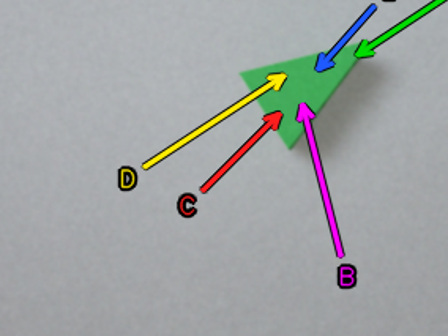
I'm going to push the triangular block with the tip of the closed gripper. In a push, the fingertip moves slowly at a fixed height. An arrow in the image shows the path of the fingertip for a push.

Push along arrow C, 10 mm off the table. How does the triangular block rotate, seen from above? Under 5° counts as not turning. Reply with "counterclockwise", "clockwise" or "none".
none
